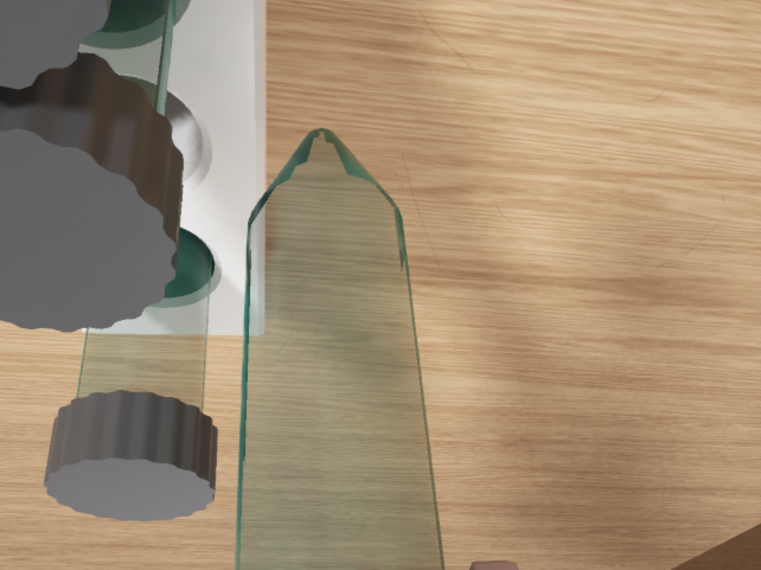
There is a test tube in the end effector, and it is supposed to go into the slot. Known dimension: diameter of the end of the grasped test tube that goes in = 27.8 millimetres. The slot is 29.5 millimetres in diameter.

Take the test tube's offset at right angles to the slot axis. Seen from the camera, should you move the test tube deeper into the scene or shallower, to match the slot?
Deeper

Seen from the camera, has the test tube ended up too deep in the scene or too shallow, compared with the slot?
Too shallow

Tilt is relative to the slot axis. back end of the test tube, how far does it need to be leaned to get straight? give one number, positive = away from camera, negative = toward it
+3°

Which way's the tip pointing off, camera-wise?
Away from the camera.

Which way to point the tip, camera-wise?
Toward the camera.

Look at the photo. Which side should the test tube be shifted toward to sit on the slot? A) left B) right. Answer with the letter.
A
